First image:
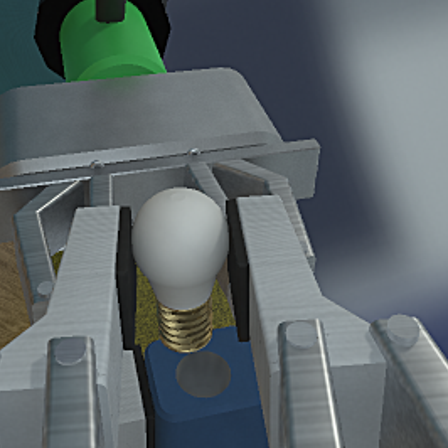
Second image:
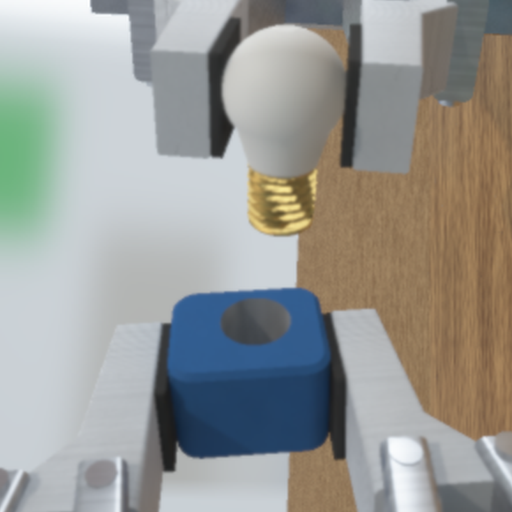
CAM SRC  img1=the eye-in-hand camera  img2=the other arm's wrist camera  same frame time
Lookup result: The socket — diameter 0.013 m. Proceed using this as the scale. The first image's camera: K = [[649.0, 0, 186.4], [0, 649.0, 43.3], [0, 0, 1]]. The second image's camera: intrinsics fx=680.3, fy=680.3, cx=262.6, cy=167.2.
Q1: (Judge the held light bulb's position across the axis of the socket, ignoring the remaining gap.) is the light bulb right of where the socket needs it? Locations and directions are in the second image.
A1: yes
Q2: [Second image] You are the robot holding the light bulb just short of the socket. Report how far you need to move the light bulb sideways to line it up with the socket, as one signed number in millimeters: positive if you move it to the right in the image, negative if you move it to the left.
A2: -5.2 mm
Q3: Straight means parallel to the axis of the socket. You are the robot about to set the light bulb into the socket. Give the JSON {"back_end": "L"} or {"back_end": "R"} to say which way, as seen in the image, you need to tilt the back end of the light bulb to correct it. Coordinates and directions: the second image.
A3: {"back_end": "L"}
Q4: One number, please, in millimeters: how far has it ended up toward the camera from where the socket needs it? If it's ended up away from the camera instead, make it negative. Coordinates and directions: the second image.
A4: -4.9 mm
